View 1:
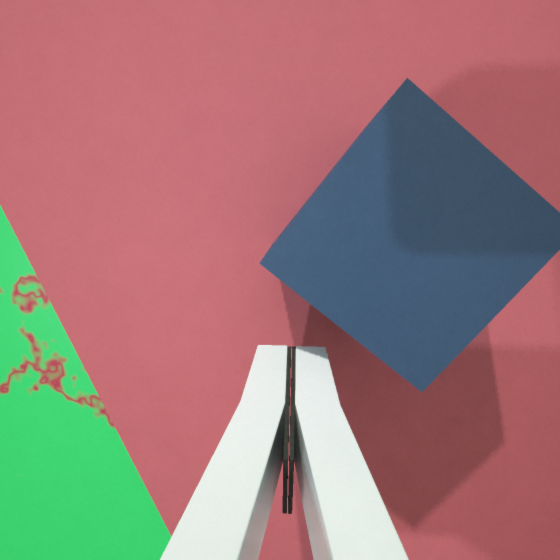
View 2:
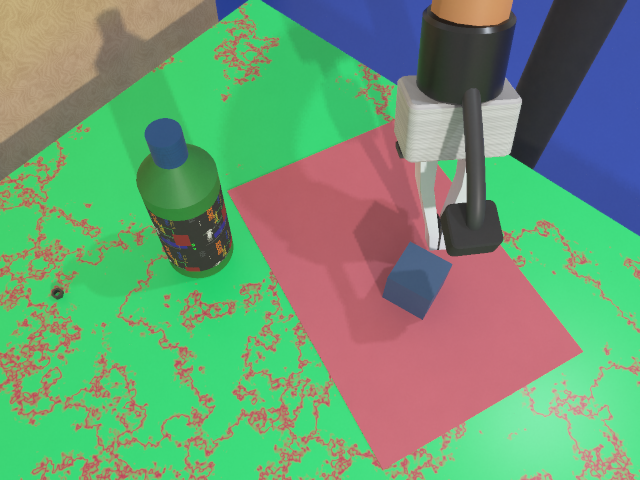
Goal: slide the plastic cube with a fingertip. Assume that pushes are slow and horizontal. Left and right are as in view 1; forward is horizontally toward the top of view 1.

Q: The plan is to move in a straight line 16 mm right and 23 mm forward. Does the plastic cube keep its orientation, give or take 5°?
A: Yes

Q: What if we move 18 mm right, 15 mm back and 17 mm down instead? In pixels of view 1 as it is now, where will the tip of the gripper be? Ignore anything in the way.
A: (349, 394)
